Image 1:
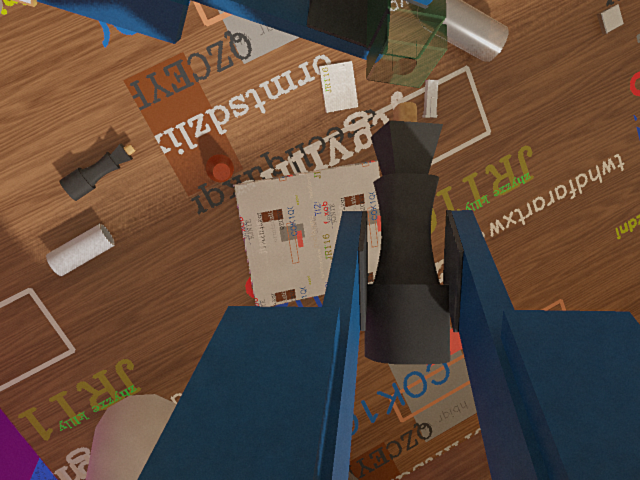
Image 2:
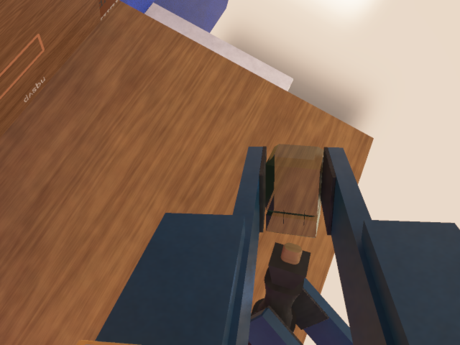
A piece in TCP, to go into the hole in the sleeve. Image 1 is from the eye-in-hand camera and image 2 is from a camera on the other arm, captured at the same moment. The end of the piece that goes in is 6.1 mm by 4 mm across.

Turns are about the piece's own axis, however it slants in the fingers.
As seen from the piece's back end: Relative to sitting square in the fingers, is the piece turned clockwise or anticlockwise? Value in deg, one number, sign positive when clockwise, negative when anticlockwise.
18.5

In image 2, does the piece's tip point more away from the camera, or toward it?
Toward

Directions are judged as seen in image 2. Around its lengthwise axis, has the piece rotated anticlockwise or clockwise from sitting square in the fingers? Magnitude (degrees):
Anticlockwise, 18.5°

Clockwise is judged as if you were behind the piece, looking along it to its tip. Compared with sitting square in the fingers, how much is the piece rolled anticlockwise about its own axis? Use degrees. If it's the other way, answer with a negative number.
-18.5
